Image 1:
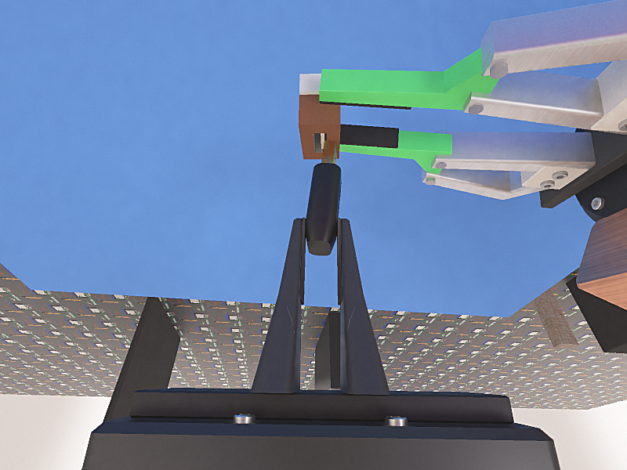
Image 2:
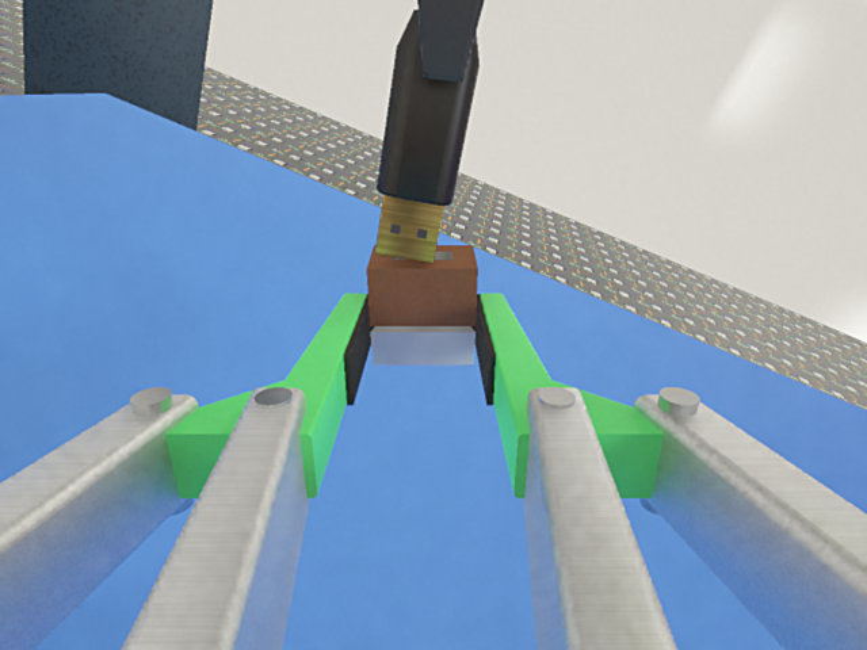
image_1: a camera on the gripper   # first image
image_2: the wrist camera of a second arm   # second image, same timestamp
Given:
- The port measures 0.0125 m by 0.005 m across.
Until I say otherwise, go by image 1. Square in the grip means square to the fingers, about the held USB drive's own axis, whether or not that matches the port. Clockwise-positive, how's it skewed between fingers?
-4°
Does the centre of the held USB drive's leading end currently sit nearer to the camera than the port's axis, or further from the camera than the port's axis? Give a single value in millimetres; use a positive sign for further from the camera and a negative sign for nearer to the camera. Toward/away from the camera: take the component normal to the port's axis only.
4
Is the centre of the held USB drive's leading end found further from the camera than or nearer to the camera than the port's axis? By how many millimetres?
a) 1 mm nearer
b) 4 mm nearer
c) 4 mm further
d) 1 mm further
c
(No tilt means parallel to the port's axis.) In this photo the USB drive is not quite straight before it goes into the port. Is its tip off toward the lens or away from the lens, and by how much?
Away from the lens, 11°
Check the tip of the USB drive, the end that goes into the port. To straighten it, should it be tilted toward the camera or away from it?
Toward the camera
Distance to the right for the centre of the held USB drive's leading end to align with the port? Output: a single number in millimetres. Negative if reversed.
-4
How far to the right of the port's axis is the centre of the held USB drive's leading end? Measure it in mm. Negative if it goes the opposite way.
4
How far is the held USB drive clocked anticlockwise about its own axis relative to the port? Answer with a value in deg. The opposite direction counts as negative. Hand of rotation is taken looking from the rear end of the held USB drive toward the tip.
3
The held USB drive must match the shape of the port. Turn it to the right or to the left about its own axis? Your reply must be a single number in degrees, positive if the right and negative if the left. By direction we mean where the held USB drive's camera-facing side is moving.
3
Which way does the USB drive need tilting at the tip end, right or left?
Left
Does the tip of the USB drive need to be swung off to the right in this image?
No.
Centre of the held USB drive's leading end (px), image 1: x=330, y=151
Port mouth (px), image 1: x=320, y=143
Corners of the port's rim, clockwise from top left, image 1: x=313, y=133, x=326, y=132, x=327, y=152, x=314, y=152
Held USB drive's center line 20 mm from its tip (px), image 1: x=325, y=192
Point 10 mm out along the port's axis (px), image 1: x=320, y=166
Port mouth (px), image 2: x=422, y=256
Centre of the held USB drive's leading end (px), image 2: x=404, y=256
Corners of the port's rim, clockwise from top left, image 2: x=394, y=252, x=452, y=252, x=452, y=260, x=392, y=260
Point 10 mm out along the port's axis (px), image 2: x=422, y=209
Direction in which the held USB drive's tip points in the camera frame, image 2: [-0.18, 0.91, 0.37]
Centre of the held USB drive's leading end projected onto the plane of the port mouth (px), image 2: x=404, y=262
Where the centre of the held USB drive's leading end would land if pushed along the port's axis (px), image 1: x=330, y=148
